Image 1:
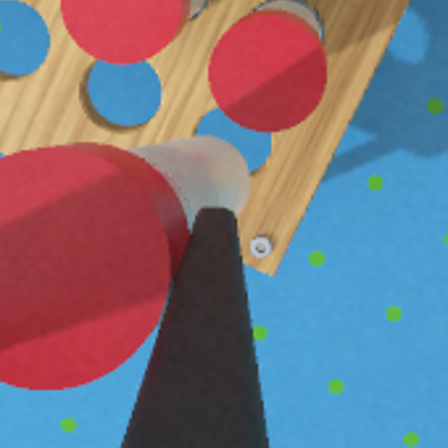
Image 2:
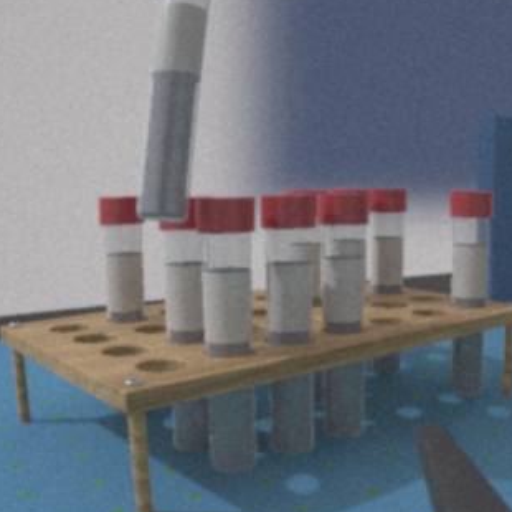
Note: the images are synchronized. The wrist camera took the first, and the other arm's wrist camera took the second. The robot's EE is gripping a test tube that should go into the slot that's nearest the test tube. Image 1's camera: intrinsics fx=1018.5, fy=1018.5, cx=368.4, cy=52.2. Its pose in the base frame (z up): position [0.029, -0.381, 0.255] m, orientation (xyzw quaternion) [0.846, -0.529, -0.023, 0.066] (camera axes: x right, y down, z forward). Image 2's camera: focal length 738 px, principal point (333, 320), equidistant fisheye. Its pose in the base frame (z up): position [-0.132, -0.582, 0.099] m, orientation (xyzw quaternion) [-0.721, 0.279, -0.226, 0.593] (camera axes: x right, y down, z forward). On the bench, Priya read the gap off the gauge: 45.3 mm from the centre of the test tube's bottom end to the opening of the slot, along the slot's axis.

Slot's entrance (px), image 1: (232, 143)
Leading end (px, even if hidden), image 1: (203, 182)
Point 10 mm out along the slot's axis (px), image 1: (227, 154)
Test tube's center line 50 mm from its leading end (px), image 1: (148, 213)
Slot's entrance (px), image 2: (161, 364)
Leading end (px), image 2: (162, 219)
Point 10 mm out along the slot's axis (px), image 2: (160, 333)
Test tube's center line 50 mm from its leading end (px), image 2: (177, 64)
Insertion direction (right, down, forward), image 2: [0.00, 0.98, 0.19]
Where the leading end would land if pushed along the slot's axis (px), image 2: (168, 361)
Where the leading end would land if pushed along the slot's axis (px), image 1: (231, 126)
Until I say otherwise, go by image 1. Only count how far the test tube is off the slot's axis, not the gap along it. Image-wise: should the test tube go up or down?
Down
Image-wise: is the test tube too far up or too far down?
Too far up
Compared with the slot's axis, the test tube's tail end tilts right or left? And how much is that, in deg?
Left, 0.1 degrees
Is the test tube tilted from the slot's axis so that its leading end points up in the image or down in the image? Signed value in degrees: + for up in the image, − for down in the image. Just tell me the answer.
-10.9
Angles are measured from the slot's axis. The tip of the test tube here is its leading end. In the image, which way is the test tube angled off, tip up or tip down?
Tip down
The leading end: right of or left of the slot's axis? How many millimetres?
Left, 0.2 mm
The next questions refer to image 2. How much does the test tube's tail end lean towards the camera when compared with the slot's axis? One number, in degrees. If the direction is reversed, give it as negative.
-8.9
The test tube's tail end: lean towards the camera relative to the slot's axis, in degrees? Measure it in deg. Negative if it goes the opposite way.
-8.9
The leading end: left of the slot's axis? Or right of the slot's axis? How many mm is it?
Right, 2.0 mm
